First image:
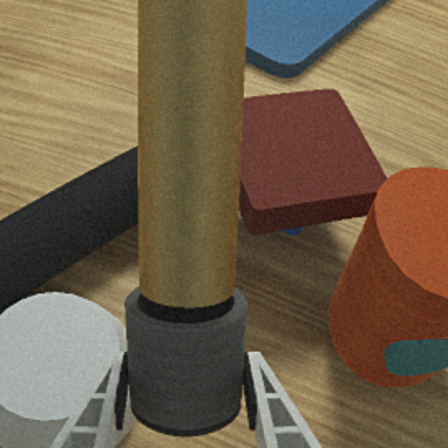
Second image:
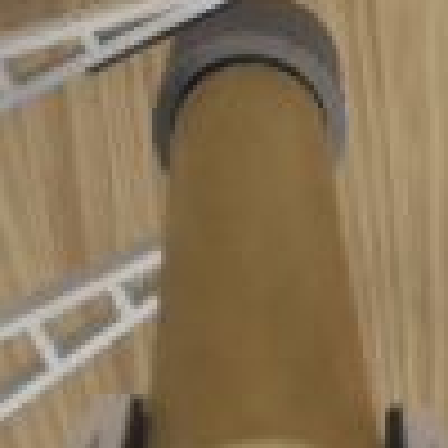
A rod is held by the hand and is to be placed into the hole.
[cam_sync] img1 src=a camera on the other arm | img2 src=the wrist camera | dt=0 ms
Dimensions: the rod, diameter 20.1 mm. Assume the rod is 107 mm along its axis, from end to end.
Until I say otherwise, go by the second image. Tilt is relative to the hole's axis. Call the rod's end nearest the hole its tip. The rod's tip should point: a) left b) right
b
